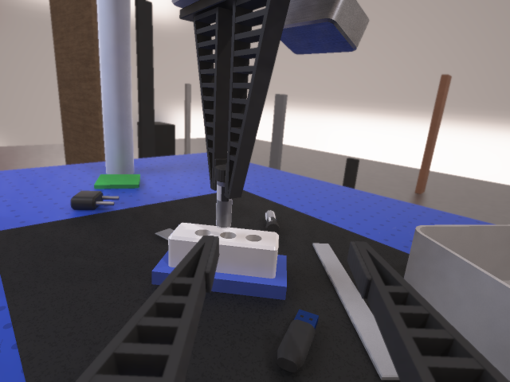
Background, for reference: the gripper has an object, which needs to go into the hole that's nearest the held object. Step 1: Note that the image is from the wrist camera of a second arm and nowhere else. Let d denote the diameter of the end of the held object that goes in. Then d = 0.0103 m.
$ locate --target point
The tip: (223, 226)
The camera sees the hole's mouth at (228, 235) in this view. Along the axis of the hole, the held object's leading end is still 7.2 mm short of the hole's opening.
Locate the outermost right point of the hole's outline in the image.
(236, 235)

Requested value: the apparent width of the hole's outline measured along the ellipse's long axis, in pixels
16 px

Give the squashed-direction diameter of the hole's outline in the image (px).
7 px

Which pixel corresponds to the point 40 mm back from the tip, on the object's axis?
(225, 170)

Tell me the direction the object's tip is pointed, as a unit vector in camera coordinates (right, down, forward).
[-0.07, 0.93, 0.37]

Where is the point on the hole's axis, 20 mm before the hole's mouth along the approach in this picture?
(229, 208)

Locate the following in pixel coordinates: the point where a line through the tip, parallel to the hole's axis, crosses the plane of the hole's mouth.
(223, 235)

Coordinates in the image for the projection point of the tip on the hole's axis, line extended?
(228, 225)
